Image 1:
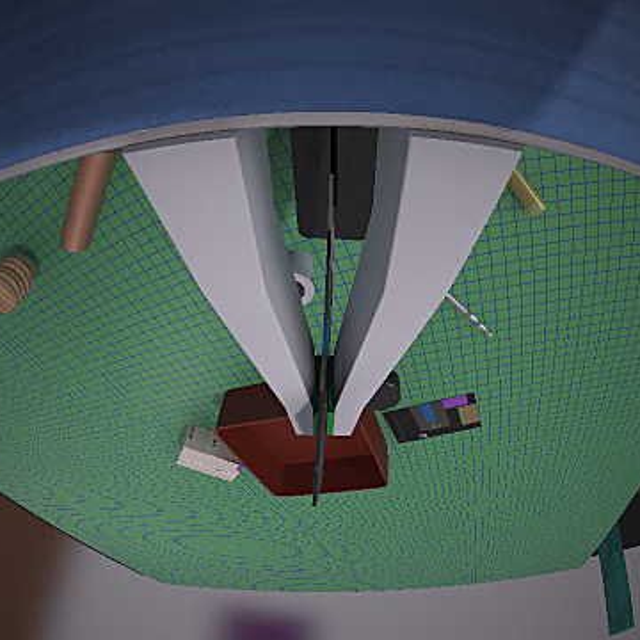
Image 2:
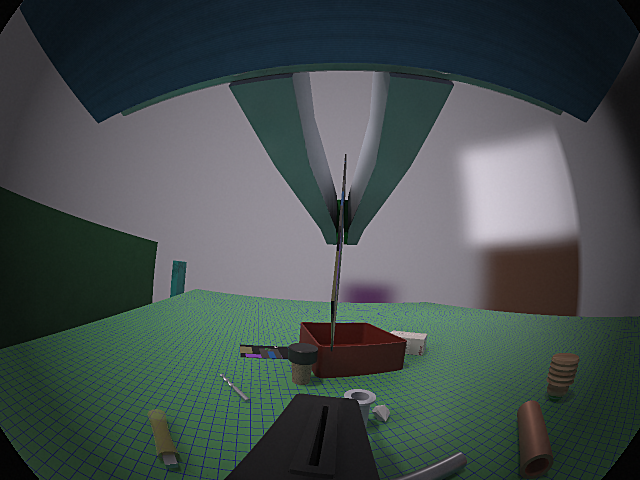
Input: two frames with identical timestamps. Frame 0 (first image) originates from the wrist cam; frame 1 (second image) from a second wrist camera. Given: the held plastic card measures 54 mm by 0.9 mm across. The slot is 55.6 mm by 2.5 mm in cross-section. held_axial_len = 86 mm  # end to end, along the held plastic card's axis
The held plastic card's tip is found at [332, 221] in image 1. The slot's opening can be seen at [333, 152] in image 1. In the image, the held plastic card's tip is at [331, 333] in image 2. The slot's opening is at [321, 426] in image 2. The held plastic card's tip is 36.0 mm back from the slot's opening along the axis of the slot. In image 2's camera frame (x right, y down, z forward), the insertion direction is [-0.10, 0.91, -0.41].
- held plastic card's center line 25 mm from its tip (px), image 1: [329, 290]
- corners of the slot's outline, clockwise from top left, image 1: [329, 87], [336, 87], [336, 206], [330, 206]
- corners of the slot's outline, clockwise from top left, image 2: [323, 404], [328, 405], [318, 465], [308, 463]
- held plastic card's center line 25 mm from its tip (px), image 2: [337, 278]
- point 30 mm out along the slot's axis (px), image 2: [330, 350]
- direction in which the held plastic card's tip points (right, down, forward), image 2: [-0.12, 0.71, -0.69]
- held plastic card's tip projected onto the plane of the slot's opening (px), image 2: [321, 421]
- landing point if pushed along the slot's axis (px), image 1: [334, 163]

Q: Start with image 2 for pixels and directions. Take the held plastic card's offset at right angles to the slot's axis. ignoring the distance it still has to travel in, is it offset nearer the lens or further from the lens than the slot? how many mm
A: further from the lens, 5.5 mm

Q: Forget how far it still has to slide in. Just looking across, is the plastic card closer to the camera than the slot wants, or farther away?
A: farther away

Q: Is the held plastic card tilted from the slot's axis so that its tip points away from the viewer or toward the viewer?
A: toward

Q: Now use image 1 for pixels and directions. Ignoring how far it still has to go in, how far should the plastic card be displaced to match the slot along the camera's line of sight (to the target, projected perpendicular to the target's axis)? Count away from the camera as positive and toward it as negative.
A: -5.4 mm

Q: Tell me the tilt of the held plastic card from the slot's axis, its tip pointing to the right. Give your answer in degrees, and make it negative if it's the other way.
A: -1
